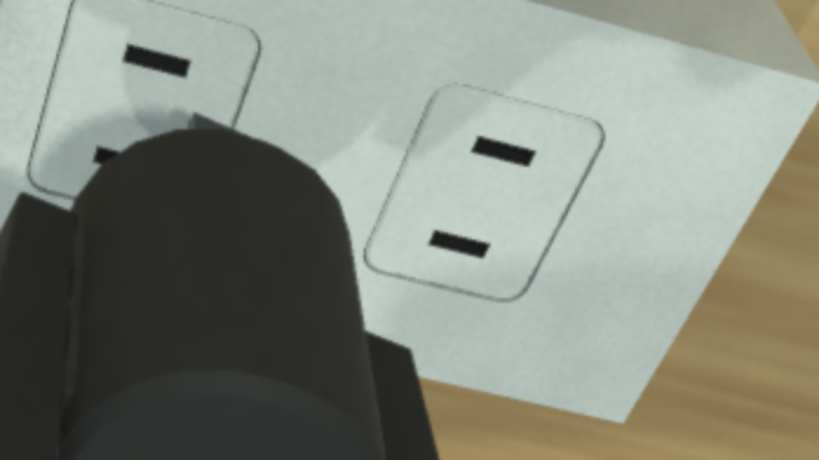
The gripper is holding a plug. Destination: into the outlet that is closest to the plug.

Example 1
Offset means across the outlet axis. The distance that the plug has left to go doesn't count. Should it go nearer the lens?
Yes
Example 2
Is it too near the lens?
No
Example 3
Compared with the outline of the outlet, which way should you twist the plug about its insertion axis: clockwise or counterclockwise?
Twist it counterclockwise.
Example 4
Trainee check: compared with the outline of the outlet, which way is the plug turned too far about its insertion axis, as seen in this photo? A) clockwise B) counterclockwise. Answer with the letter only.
A
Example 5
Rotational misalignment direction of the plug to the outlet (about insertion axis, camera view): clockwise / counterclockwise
clockwise
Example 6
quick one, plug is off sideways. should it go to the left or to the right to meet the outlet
to the left
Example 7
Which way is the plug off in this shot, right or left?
It's off to the right.
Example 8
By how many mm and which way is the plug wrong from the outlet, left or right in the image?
5.3 mm right
